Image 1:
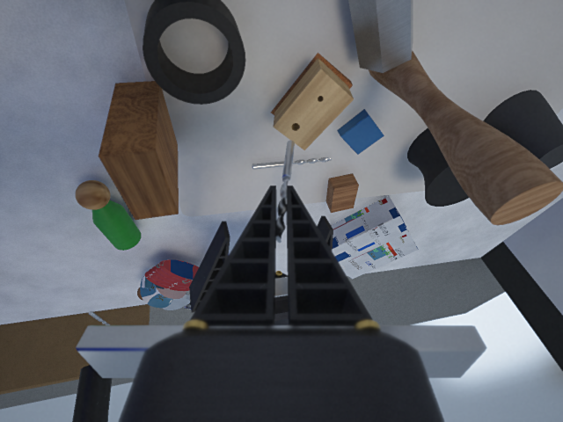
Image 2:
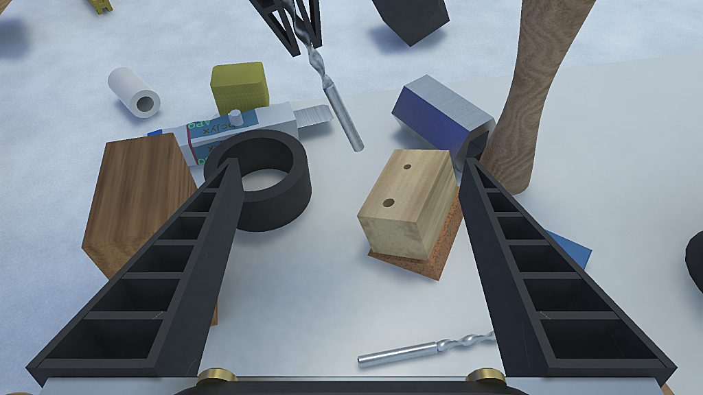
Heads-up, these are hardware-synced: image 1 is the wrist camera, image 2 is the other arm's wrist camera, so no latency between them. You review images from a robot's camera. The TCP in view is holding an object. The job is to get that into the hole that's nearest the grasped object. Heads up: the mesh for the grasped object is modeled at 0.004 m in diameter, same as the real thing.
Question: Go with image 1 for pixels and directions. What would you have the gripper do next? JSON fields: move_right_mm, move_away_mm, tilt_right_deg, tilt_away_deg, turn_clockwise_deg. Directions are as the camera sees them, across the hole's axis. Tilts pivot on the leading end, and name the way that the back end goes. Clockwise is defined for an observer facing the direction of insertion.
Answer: {"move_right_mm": 2.6, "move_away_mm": 3.2, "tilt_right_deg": 4, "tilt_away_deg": -5, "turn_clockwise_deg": 0}
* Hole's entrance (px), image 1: x=295, y=127
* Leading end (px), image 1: x=290, y=143
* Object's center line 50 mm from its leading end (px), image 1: x=281, y=214
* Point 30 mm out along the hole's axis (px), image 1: x=296, y=153
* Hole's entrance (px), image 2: x=388, y=202
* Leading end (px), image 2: x=359, y=148
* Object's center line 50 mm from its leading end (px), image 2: x=296, y=20
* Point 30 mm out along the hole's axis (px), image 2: x=364, y=140
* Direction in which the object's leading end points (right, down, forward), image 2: [0.36, 0.64, 0.68]
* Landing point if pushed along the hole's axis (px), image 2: x=379, y=200
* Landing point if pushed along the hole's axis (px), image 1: x=291, y=121
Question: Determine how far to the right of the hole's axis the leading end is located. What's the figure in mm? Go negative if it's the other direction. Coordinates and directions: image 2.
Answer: -2.8
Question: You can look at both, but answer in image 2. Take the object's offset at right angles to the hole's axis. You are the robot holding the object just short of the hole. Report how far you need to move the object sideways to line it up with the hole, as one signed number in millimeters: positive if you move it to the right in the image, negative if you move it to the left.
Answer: +2.8 mm
